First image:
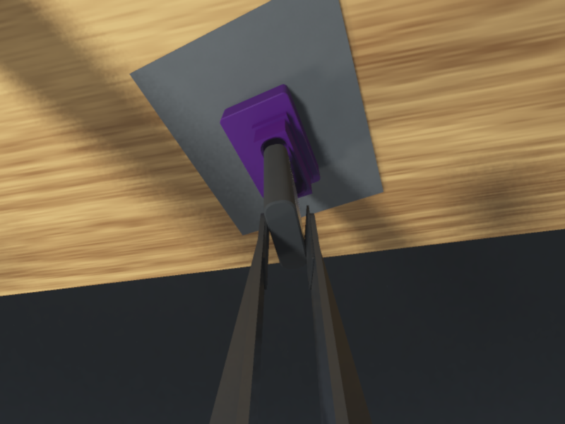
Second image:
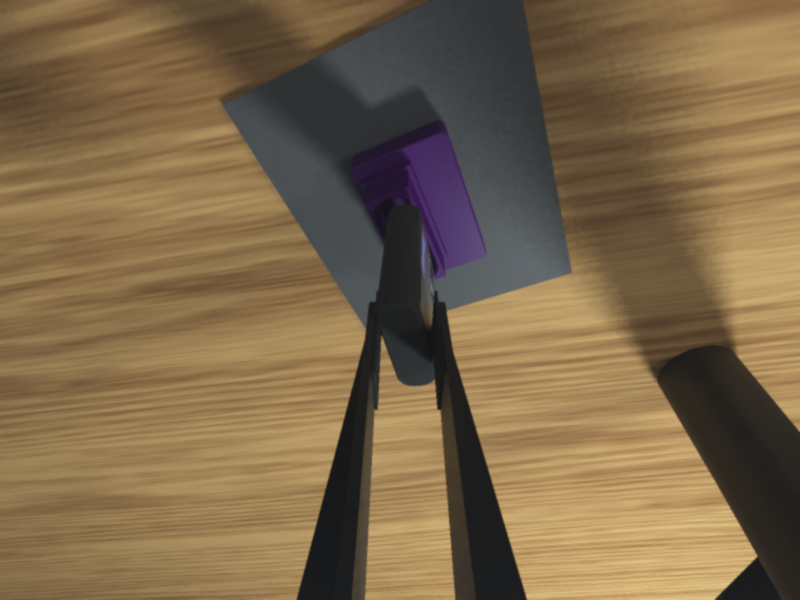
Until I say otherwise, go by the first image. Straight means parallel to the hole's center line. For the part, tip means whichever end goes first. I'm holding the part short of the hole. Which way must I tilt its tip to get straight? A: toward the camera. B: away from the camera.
A
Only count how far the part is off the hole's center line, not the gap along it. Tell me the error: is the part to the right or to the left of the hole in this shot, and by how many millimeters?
To the left, 2 millimeters
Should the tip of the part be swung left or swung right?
It should be swung right.
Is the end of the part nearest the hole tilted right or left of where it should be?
left
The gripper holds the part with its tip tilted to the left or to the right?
The tip is tilted to the left.
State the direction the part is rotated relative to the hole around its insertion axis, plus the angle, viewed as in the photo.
clockwise, 10.2°
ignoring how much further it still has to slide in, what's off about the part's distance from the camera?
it's too far
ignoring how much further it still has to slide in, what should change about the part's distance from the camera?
make it closer
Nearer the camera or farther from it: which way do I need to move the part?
Nearer the camera.
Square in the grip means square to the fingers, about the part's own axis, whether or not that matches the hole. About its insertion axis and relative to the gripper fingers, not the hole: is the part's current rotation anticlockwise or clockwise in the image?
anticlockwise
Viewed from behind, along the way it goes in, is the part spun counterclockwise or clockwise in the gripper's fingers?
counterclockwise
